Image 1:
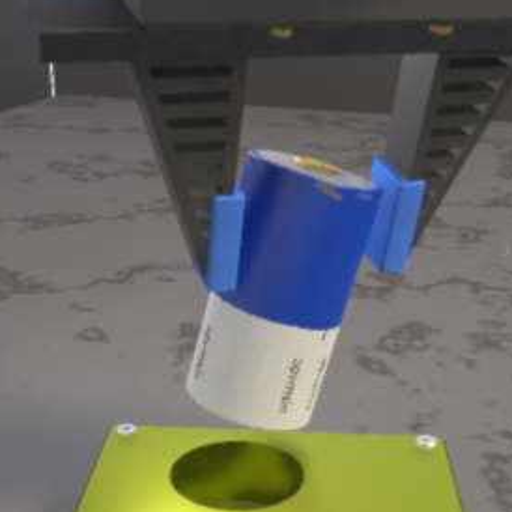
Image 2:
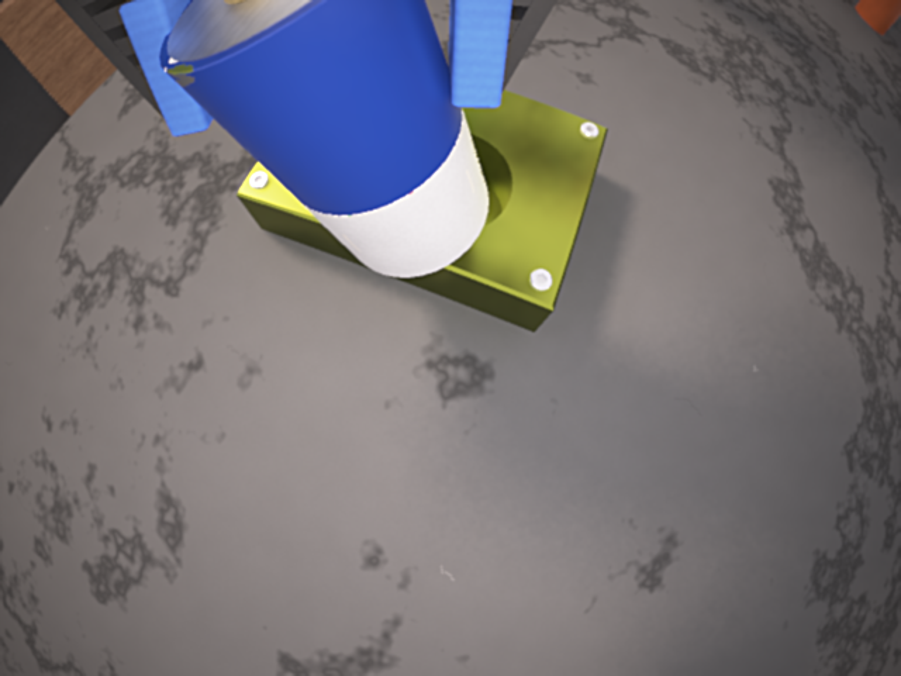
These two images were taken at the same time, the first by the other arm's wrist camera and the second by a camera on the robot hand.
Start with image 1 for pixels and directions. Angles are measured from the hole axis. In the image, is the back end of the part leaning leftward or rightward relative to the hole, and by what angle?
Rightward, 15°
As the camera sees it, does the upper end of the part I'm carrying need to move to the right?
No
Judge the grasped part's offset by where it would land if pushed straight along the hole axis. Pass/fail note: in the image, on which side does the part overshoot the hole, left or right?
Right
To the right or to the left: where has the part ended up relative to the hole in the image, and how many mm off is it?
To the right, 2.5 mm
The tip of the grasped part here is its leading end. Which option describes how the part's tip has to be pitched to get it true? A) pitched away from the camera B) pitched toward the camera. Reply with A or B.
A
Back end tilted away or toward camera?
away
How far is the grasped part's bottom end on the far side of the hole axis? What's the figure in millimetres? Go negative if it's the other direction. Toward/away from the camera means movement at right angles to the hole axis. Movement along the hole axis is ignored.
17.6
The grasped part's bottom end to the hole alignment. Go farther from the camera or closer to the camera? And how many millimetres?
17.6 mm closer
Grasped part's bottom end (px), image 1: [247, 401]
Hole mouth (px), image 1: [237, 473]
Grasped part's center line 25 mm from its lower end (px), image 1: [274, 311]
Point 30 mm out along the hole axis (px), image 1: [237, 362]
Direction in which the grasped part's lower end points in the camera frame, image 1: [-0.27, 0.90, 0.36]
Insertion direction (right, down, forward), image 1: [-0.01, 0.90, 0.44]
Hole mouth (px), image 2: [448, 178]
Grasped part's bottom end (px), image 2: [414, 209]
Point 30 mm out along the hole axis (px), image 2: [453, 98]
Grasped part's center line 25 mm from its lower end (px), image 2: [371, 140]
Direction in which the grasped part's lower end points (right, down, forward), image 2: [0.23, 0.24, 0.94]
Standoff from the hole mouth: 11.1 mm
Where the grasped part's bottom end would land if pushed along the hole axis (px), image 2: [416, 231]
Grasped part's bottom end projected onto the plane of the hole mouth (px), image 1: [247, 439]
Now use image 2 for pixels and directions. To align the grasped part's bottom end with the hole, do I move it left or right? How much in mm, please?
8.2 mm right
